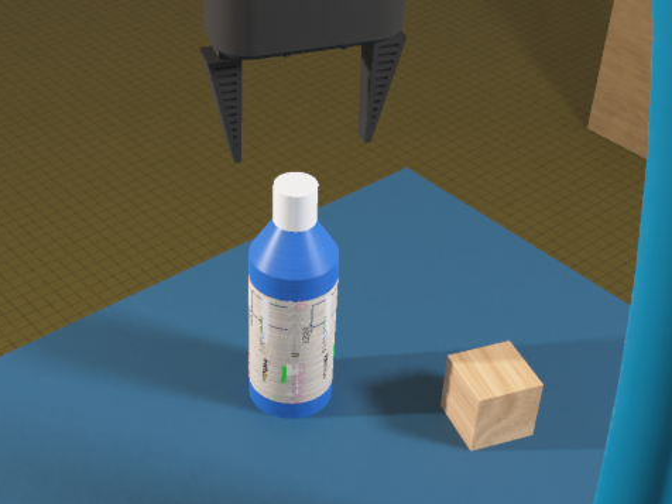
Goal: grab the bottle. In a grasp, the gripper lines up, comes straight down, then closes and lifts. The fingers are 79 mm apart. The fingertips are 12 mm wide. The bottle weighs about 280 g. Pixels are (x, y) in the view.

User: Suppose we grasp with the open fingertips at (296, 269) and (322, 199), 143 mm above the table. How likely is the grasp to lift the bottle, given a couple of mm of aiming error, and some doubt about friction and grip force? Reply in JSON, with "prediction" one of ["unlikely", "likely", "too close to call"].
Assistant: {"prediction": "too close to call"}
